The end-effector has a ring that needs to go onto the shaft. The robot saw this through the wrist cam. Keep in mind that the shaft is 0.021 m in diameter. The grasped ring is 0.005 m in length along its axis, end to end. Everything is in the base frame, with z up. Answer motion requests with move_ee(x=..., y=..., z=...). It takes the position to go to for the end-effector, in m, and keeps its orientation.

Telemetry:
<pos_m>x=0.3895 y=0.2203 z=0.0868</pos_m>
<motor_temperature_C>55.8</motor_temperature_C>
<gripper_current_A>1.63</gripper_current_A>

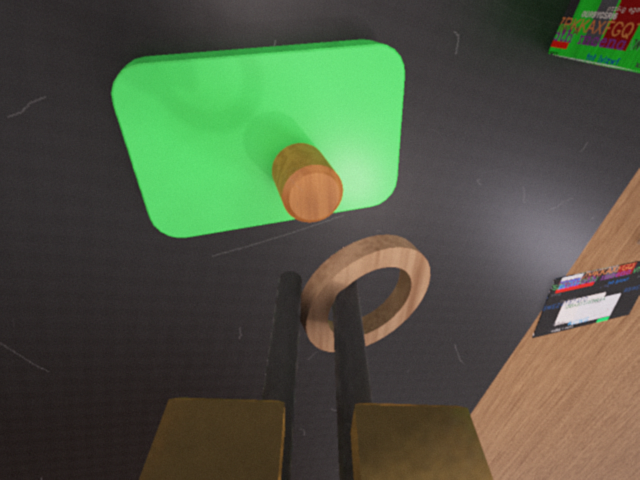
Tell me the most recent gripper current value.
1.63 A
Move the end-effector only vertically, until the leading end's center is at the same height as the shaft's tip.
move_ee(x=0.3895, y=0.2203, z=0.0409)
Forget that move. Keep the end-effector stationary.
move_ee(x=0.3895, y=0.2203, z=0.0868)
